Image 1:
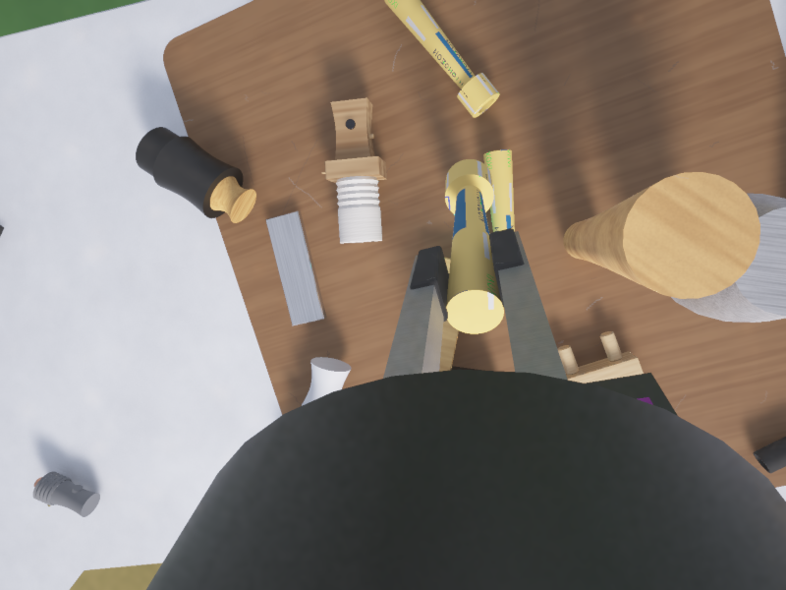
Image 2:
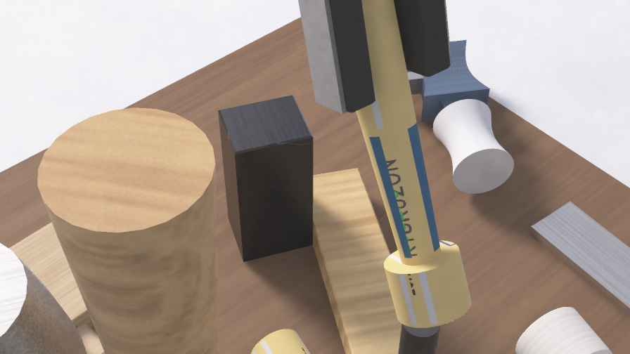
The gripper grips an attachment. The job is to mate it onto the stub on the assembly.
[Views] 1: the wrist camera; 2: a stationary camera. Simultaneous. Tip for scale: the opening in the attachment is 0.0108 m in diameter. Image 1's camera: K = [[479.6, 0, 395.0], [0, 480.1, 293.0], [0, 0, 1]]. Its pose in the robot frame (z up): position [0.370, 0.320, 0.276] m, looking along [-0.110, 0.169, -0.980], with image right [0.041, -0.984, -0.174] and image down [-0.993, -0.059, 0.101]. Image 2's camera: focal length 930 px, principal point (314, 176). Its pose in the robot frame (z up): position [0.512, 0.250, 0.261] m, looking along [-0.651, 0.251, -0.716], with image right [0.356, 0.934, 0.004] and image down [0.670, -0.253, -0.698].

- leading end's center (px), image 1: (468, 180)
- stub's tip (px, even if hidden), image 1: (465, 202)
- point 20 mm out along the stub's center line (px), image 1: (463, 197)
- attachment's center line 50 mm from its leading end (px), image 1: (471, 247)
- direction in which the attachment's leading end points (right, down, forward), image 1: [0.10, -0.62, 0.78]
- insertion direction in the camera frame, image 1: [0.17, -0.10, 0.98]
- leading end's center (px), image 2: (434, 310)
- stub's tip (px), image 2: (421, 321)
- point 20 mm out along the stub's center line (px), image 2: (428, 273)
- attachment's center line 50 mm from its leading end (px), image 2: (386, 116)
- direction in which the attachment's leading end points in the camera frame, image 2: [0.25, 0.93, 0.28]
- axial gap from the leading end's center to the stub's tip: 15 mm
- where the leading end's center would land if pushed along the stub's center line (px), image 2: (428, 345)
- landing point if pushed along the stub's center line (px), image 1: (469, 185)

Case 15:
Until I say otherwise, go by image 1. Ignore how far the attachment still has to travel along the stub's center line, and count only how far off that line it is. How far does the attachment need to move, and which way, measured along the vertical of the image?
7 mm toward the bottom

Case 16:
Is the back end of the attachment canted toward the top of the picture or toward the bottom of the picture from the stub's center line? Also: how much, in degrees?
down, 32°

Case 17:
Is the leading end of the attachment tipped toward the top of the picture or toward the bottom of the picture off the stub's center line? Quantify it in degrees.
up, 32°
